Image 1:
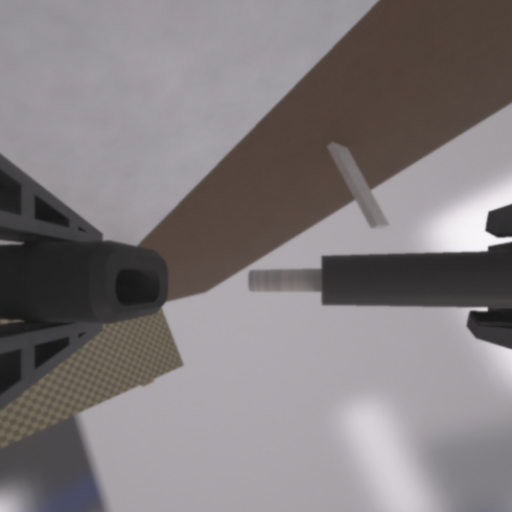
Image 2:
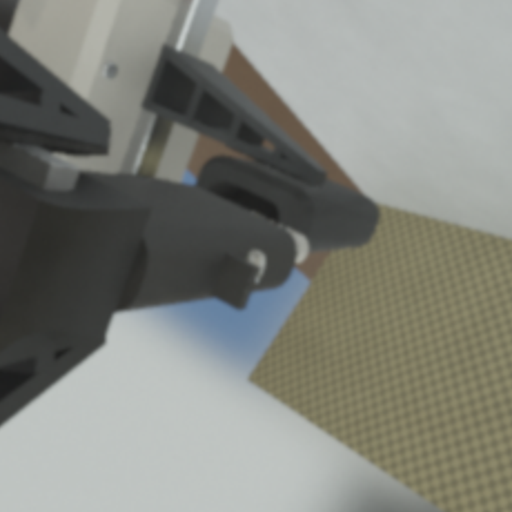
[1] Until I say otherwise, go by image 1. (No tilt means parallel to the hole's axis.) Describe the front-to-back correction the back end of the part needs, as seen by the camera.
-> Leaning away from the camera
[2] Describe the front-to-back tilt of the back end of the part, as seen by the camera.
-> Leaning toward the camera
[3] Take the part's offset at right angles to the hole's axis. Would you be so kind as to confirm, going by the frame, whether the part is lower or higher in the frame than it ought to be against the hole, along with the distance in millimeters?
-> Higher, 1.5 mm
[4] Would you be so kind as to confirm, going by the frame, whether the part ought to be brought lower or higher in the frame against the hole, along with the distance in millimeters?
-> Lower, 1.5 mm
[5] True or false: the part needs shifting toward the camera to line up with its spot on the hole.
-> True
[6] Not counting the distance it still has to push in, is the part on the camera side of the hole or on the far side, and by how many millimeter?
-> On the far side, 20.5 mm.
